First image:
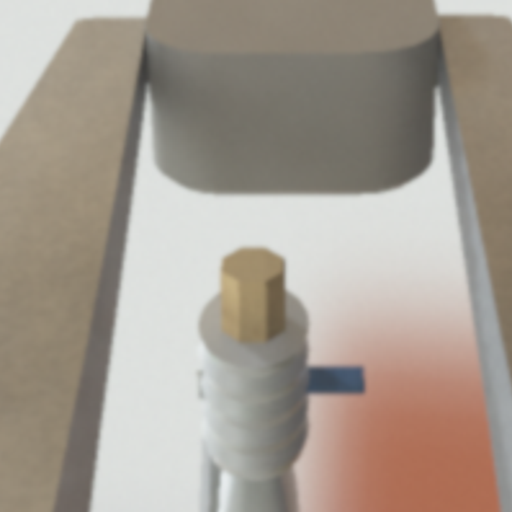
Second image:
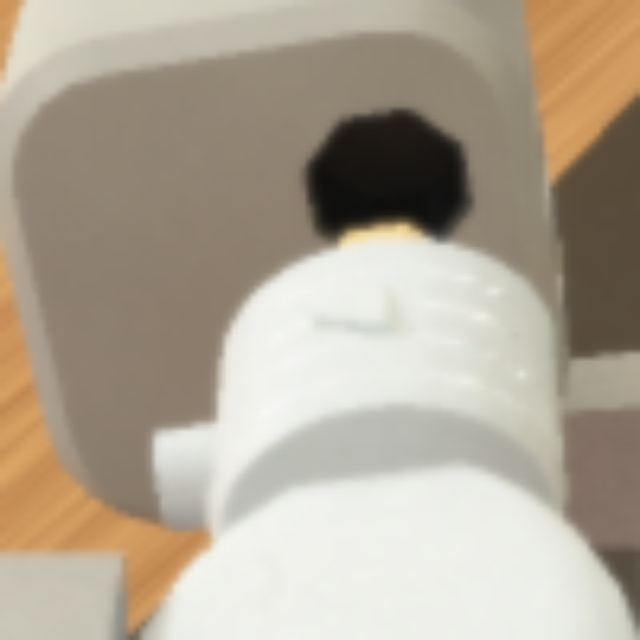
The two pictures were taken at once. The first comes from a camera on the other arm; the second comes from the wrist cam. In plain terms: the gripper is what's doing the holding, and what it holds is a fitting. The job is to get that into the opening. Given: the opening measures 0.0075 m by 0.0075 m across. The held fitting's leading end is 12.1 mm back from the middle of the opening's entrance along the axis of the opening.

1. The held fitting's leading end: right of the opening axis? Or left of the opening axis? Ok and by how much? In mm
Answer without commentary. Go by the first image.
0 mm
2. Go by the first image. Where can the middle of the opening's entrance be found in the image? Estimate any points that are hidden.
(250, 163)
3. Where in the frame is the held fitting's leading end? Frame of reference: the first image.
(252, 264)
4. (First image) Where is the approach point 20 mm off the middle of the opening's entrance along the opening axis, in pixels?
(254, 325)
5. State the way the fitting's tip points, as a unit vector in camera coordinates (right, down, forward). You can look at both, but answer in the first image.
[-0.01, -0.90, -0.44]
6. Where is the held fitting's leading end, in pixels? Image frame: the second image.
(388, 289)
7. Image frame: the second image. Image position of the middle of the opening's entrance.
(388, 188)
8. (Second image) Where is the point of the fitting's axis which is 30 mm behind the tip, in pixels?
(384, 602)
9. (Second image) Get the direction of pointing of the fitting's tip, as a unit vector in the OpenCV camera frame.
[0.04, -0.54, 0.84]
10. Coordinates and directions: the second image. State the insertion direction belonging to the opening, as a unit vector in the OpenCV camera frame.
[0.03, -0.54, 0.84]
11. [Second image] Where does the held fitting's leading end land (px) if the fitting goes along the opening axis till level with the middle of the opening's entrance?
(389, 187)
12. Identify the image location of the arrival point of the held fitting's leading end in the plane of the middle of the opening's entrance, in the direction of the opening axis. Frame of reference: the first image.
(250, 163)
